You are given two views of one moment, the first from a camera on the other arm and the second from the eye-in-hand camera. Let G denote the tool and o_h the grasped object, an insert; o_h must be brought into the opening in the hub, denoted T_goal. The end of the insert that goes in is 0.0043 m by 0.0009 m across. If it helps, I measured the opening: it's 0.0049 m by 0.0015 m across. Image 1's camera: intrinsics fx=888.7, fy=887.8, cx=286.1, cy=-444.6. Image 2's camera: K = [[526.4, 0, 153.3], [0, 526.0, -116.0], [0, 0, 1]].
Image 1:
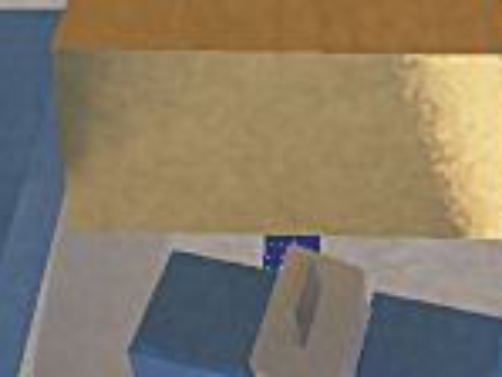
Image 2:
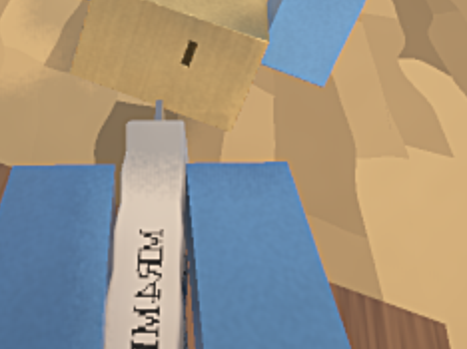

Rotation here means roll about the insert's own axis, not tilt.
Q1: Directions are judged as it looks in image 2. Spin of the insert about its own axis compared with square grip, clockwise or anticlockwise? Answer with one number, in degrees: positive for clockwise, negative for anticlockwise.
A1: -6
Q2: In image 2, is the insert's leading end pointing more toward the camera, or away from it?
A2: away
